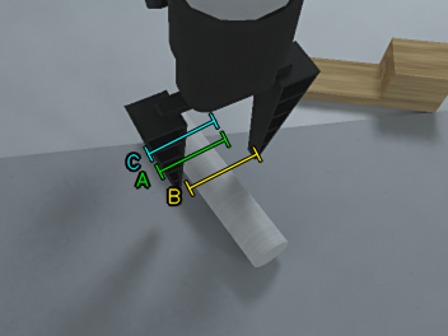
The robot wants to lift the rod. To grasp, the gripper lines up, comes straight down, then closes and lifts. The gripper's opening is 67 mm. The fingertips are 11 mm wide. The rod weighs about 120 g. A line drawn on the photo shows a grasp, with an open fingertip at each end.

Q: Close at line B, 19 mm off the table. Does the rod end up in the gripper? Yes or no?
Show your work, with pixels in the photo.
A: Open fingertips: [189, 188] and [257, 154]
Way in: clear.
The fingers overlap it by 13 mm from their tips.
Width at the pads: 30 mm
Once gripped, the pads press on it about 10° from head-on.
Weight: about 120 g
Center of mass: [213, 178], 1 mm horizontally from the middle of where it's gripped
The pads can hold that.
Answer: Yes
